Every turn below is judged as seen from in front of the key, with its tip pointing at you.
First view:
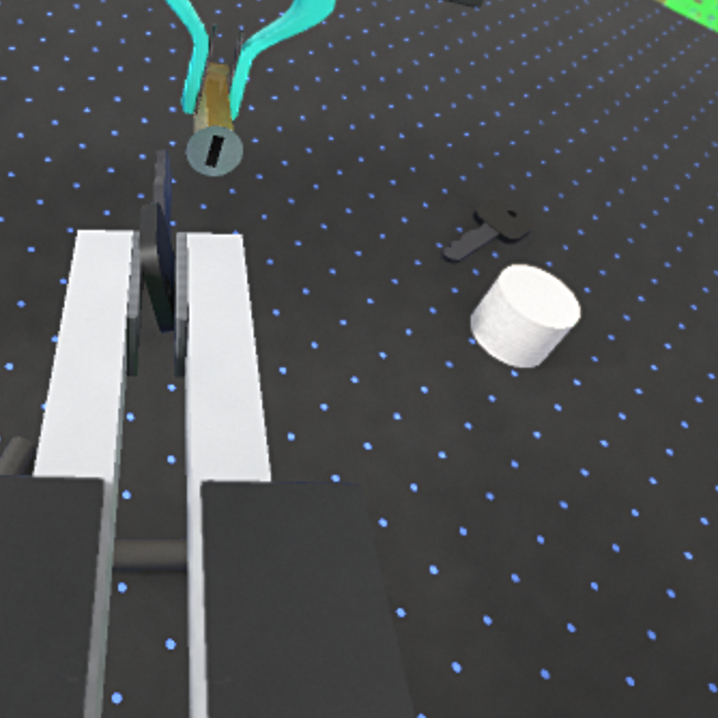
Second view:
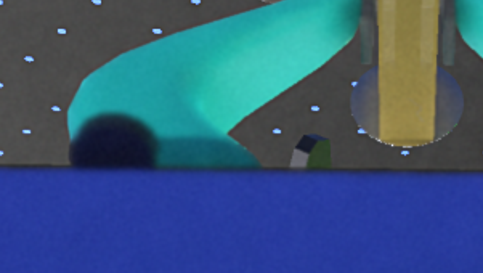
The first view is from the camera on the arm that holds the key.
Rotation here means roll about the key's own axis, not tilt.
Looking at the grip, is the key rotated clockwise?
Yes
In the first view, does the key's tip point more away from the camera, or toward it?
Away
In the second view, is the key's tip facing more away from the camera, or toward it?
Toward
